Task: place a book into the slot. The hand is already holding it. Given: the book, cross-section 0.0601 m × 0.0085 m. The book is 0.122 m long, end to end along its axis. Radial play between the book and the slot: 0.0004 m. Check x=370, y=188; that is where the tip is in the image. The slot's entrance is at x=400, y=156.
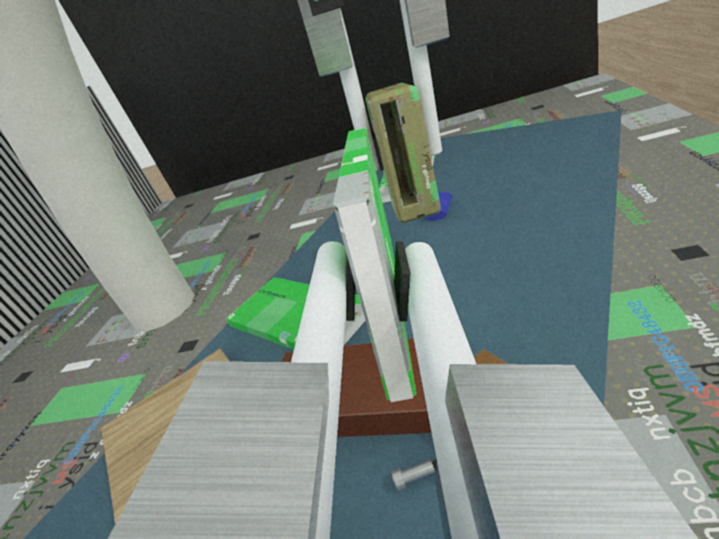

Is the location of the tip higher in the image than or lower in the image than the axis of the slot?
lower

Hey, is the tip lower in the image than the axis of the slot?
yes

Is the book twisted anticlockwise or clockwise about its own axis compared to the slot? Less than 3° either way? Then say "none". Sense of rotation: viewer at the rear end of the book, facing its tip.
none

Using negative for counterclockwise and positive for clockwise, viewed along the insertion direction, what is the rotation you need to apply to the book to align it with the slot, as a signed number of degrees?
-2°

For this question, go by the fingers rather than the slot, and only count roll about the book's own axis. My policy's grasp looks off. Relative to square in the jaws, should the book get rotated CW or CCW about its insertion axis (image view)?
CW

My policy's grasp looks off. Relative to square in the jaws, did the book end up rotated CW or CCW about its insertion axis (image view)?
CCW

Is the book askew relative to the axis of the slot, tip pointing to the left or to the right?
right

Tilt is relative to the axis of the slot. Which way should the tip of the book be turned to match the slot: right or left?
Left

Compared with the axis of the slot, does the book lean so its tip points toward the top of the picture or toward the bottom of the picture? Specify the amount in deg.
0°

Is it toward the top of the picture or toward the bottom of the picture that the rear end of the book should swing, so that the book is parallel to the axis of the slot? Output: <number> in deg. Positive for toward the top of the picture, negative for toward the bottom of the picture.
0

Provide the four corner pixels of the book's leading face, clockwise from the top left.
x=350, y=132, x=364, y=128, x=388, y=238, x=377, y=241

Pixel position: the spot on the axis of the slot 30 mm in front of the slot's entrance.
x=407, y=168

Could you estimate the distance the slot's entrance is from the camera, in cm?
25.5 cm

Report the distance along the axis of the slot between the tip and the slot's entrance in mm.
Hard to tell from nearly end-on: probably 29 to 56 mm. A side view would settle it.

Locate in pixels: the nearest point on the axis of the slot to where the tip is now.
x=409, y=170

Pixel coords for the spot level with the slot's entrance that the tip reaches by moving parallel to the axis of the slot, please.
x=366, y=172
